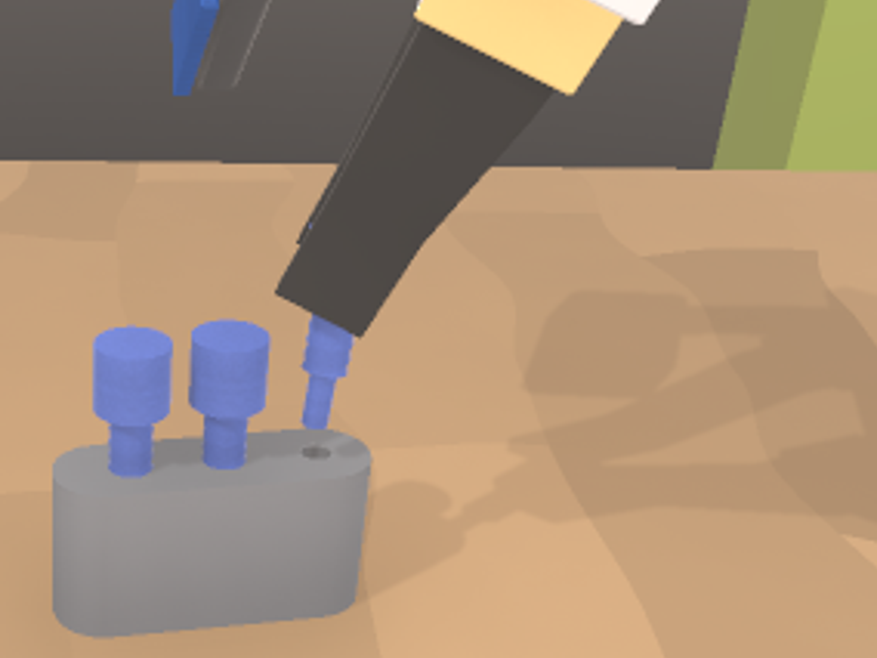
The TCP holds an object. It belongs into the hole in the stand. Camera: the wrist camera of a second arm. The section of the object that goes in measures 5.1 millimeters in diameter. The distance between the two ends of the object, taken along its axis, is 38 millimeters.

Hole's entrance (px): [315, 451]
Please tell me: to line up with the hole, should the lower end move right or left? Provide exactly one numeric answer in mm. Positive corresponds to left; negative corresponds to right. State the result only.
-1
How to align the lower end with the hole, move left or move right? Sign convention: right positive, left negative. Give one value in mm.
1
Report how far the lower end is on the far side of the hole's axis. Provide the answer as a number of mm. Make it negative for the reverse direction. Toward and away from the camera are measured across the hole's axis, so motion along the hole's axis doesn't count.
-7
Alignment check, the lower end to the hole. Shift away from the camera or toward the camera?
Away
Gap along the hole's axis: 10 mm
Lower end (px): [314, 424]
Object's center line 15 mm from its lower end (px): [327, 352]
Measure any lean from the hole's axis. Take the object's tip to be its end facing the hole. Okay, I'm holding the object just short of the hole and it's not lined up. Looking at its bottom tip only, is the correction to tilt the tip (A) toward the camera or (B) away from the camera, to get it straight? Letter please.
B
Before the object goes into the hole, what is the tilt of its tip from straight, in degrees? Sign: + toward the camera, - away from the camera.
+8°
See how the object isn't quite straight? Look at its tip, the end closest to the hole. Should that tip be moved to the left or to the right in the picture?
Right
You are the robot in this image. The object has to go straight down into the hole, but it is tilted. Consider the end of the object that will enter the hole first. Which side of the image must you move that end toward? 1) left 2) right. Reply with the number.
2
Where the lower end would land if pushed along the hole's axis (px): [310, 467]
